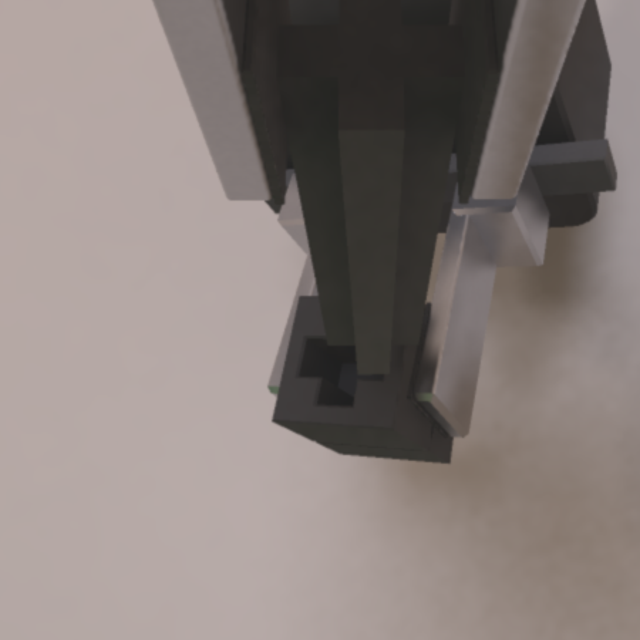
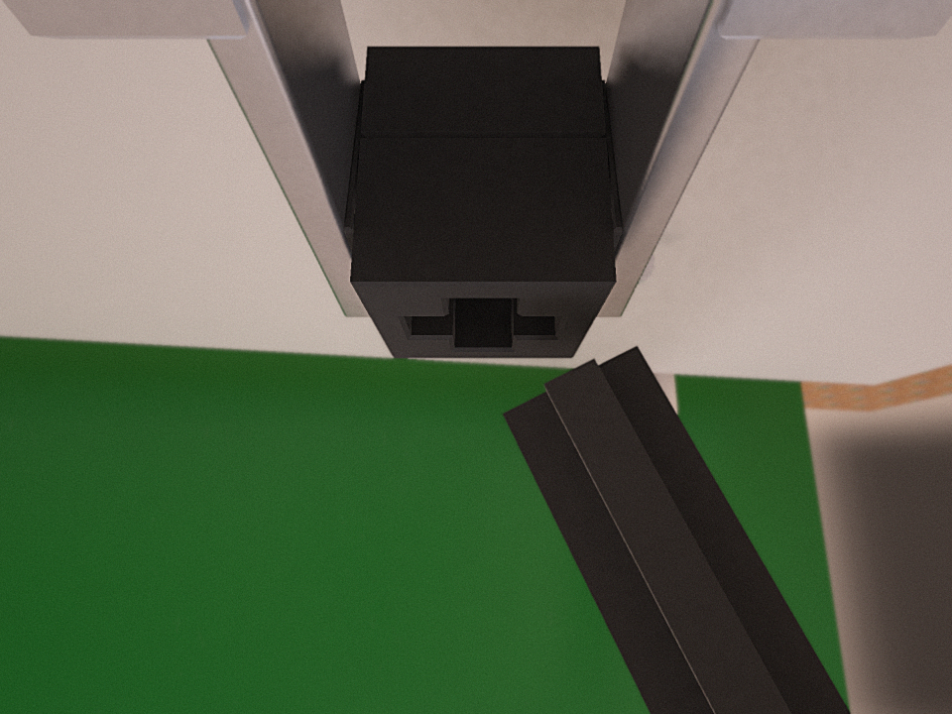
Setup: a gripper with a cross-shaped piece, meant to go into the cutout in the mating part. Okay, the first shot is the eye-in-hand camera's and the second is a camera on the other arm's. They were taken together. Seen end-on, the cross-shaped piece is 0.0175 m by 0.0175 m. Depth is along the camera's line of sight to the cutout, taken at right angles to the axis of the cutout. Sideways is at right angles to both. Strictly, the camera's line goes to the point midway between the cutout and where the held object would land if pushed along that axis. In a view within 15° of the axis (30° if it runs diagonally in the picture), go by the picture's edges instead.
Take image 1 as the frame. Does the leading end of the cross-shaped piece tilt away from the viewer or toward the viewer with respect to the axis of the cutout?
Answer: away
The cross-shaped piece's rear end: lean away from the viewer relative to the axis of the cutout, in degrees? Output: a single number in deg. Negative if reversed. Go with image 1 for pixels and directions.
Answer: -22.4
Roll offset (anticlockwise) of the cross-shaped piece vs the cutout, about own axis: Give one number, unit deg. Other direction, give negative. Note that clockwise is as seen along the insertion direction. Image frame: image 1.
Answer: 10.0
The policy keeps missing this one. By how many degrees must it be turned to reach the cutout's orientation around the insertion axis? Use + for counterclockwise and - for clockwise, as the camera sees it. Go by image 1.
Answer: -10.0°
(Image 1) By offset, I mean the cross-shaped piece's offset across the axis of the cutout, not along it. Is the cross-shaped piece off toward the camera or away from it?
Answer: toward
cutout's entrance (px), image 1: (342, 357)
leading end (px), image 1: (373, 330)
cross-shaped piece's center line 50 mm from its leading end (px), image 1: (372, 217)
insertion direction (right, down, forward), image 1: [0.41, 0.42, 0.81]
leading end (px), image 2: (569, 383)
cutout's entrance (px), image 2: (483, 329)
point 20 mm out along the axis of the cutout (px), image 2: (483, 485)
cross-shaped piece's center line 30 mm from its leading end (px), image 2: (699, 627)
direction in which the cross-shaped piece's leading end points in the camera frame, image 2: [-0.43, -0.87, 0.25]
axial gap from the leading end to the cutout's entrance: 0.81 cm
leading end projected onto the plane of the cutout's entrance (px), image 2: (566, 320)
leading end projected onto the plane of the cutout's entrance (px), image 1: (390, 344)
